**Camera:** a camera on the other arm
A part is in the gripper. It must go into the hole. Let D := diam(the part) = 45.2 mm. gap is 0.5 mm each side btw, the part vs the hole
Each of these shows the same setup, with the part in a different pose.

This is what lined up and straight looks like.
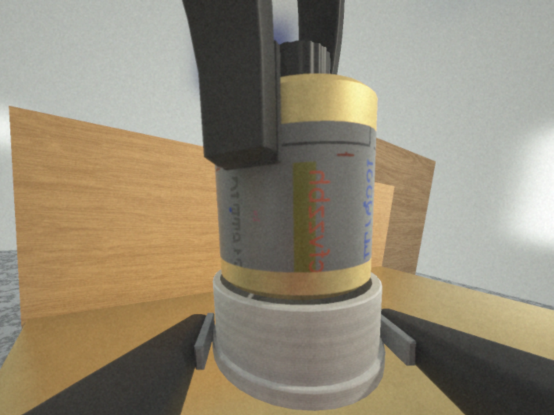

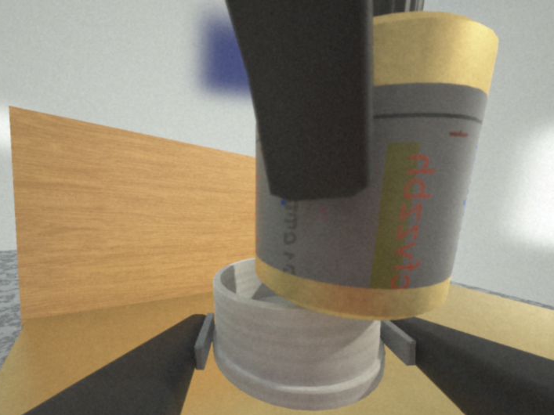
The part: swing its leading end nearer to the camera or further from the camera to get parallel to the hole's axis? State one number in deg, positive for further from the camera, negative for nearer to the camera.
-3
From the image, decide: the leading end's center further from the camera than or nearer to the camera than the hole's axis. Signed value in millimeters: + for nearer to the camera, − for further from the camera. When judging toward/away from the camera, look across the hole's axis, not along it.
7.7
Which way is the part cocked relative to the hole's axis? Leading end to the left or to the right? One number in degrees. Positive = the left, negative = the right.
3
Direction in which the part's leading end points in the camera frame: [0.01, 0.98, 0.22]

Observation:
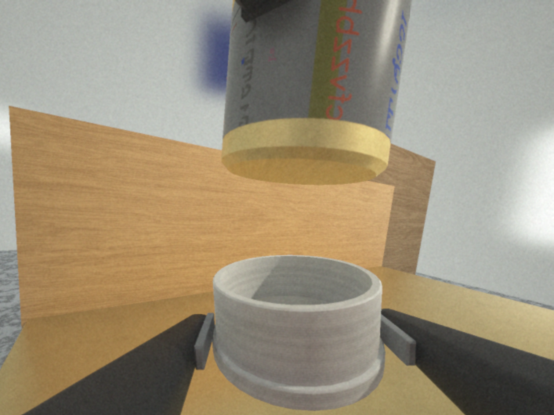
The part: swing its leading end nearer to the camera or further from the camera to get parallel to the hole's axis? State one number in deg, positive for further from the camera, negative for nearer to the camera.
4
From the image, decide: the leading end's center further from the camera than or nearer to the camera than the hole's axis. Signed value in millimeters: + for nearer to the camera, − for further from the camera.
1.9
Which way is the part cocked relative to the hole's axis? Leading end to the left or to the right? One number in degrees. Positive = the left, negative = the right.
7
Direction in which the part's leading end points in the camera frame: [-0.08, 0.99, 0.10]

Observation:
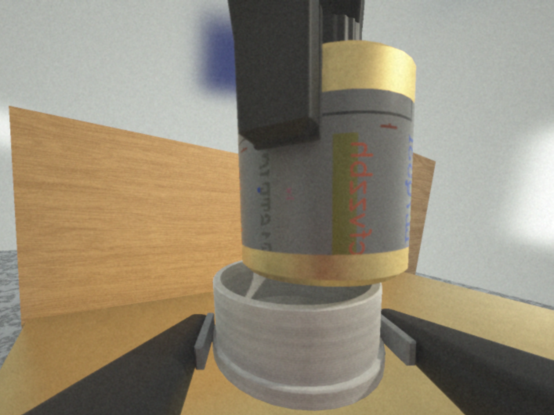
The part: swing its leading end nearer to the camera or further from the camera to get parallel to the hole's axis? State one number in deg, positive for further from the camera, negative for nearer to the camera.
3
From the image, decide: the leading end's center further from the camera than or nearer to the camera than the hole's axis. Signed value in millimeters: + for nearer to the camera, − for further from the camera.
2.4
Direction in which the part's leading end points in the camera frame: [0.04, 0.99, 0.10]

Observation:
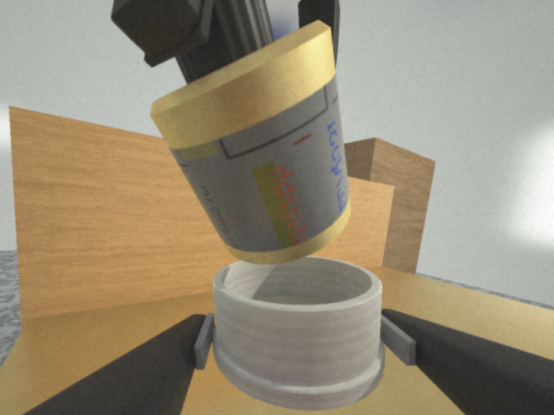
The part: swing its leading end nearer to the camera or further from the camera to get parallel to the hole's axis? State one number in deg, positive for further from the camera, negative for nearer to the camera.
-32
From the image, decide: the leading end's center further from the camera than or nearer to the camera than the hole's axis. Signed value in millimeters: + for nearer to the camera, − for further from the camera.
-10.7
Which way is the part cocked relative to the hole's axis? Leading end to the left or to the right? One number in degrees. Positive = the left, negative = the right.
-14
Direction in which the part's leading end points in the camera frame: [0.37, 0.73, 0.57]

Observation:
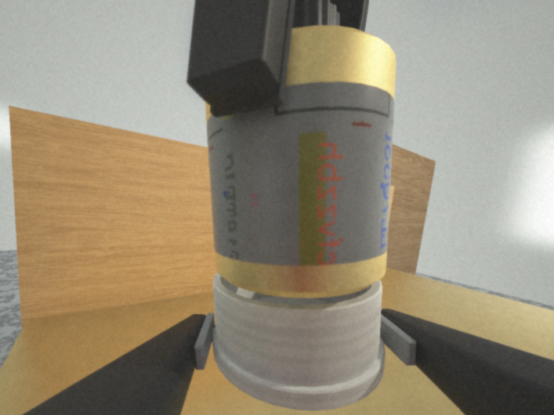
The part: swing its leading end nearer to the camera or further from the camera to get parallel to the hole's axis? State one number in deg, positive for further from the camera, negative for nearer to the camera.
0
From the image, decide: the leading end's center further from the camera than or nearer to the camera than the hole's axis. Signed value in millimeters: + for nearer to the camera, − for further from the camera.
7.6
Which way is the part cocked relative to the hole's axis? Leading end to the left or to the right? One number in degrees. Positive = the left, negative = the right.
0
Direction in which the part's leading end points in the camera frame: [0.05, 0.99, 0.15]

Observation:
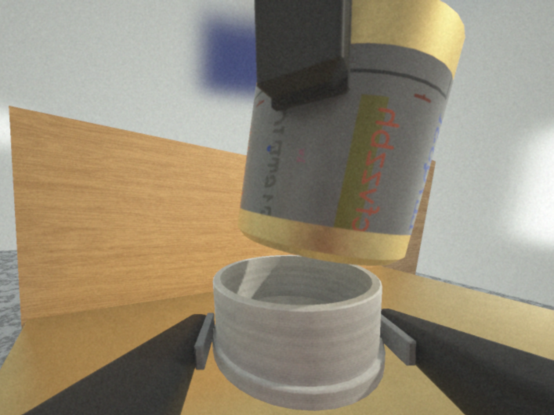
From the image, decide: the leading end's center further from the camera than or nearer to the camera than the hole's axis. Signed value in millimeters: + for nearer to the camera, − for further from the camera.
3.7
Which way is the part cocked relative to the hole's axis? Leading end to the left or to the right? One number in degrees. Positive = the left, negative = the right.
10
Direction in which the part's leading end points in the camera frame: [-0.13, 0.97, 0.18]
